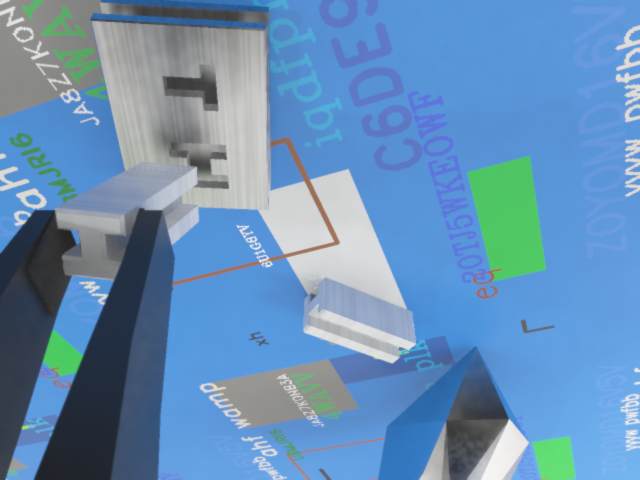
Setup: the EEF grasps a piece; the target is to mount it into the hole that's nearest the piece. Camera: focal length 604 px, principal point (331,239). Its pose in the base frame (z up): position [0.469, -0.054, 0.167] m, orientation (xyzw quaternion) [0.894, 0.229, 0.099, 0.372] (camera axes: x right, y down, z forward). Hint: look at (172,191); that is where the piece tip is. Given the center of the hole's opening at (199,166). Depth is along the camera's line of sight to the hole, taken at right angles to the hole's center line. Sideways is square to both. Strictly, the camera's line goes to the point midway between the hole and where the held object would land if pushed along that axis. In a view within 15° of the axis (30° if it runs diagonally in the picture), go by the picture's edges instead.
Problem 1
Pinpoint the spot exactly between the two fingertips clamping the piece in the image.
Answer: (109,231)

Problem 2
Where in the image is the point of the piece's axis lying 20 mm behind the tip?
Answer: (142,211)

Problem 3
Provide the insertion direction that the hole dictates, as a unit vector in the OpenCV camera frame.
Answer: [-0.01, -0.71, 0.70]

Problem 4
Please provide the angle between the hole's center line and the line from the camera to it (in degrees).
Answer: 40

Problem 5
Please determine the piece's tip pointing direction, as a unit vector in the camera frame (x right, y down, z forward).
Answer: [0.17, -0.36, 0.92]

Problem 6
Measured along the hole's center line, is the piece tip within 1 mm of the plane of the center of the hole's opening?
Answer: no

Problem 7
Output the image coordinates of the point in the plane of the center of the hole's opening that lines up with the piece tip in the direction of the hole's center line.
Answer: (178,168)

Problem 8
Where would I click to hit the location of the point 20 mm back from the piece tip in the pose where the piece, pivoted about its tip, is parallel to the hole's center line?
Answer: (159,237)

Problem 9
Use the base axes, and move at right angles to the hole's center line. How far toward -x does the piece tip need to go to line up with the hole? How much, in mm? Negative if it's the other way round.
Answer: -5.6

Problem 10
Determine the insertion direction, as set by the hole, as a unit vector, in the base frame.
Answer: [0.00, 0.00, -1.00]

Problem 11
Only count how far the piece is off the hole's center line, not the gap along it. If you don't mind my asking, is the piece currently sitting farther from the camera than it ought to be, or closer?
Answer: farther

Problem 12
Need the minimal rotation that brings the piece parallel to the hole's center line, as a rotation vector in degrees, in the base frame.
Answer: [16, 21, 0]

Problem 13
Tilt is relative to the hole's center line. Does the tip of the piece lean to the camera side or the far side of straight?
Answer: It leans to the far side, by 19°.

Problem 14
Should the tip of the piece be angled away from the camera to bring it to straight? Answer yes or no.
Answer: no

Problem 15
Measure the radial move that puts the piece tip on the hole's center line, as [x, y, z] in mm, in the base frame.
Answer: [5.6, 4.2, 0.0]

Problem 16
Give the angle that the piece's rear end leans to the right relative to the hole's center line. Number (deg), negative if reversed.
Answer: -18

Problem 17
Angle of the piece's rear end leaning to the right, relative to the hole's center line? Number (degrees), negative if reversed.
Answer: -18

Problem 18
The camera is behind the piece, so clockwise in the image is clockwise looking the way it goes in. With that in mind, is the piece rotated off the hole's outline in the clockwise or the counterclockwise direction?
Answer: It's rotated off in the counterclockwise direction.

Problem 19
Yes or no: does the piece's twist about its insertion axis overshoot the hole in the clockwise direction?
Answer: No

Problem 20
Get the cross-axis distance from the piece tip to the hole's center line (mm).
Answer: 7.0
